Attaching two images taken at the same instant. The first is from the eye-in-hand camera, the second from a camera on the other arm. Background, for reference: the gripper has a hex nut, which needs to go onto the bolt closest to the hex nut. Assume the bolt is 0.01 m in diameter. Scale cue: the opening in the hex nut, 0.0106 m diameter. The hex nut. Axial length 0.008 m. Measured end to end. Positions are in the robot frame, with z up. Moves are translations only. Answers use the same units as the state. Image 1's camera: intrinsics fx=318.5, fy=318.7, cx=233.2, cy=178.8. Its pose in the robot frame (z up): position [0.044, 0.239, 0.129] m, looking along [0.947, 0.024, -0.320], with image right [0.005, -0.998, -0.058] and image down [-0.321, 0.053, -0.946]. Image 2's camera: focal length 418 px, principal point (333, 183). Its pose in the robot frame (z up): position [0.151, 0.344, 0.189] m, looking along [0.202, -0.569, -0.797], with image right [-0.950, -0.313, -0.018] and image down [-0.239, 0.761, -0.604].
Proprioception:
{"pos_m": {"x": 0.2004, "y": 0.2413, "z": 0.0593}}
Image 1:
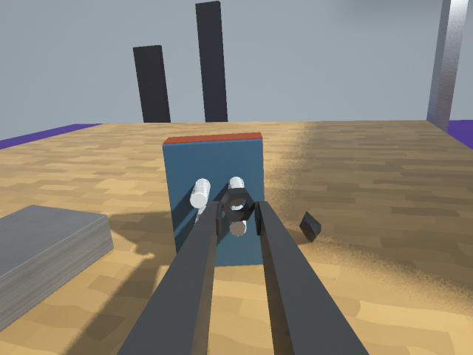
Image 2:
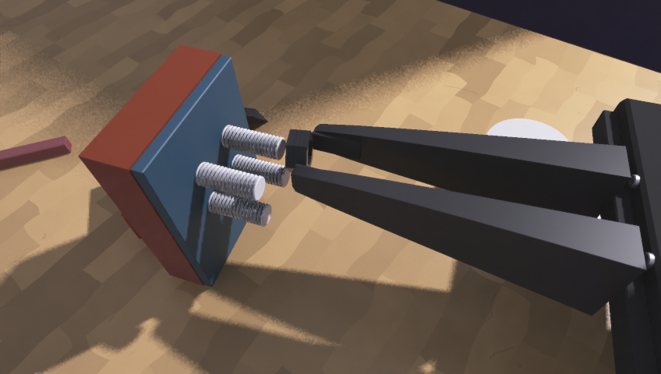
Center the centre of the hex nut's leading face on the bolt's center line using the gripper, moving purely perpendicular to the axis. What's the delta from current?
{"x": 0.0000, "y": 0.0000, "z": 0.0000}
